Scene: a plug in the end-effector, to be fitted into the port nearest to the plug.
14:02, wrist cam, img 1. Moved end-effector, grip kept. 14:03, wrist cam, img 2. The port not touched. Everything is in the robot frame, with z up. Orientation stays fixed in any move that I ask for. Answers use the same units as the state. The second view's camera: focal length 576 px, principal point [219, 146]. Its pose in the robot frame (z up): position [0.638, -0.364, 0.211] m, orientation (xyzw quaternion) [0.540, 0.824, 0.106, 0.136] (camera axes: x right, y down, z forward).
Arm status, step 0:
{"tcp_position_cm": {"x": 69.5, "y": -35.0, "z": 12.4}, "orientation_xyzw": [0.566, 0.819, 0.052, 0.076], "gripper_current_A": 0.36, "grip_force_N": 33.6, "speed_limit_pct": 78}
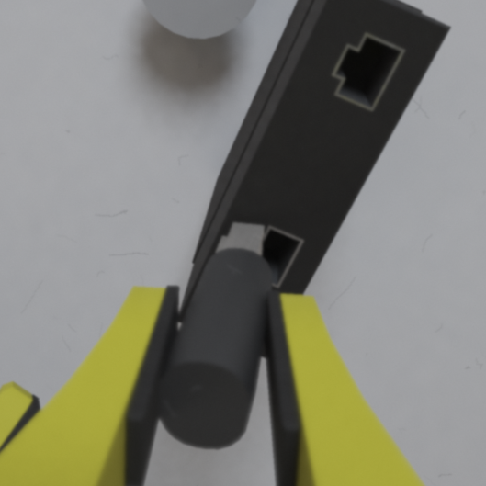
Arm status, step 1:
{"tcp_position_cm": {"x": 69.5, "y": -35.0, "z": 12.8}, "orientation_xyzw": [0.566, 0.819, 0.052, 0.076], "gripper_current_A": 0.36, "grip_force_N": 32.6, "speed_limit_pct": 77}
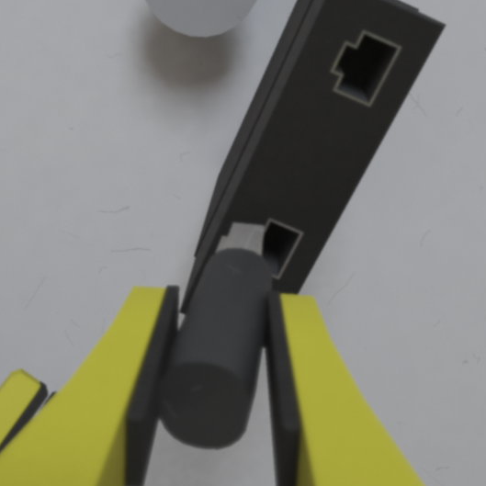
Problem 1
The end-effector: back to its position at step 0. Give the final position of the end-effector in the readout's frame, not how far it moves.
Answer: {"x": 69.5, "y": -35.0, "z": 12.4}

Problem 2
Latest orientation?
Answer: [0.566, 0.819, 0.052, 0.076]
